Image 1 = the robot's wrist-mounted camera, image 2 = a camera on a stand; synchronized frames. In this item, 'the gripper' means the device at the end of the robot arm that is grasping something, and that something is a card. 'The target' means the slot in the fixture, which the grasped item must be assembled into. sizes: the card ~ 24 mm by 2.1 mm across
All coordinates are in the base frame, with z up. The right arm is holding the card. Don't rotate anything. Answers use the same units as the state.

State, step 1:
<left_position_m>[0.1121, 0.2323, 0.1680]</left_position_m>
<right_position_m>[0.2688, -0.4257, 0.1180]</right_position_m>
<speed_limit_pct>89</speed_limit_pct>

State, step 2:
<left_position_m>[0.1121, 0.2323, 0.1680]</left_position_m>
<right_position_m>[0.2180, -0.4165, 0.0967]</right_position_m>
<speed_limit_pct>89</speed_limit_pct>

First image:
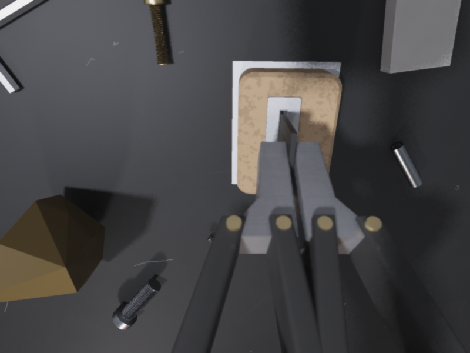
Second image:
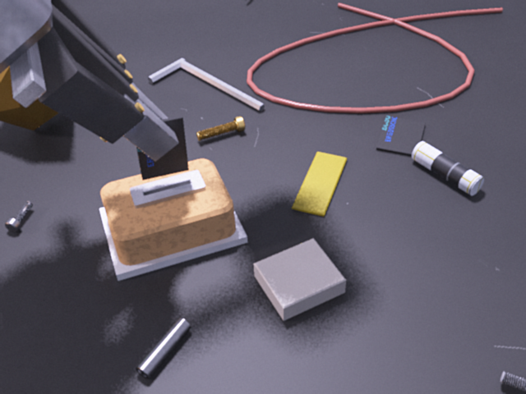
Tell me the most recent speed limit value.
89%
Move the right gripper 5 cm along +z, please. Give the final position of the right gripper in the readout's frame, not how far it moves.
[0.2180, -0.4165, 0.1467]
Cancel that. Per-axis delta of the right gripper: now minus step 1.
[-0.0508, 0.0092, -0.0213]
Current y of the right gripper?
-0.4165 m
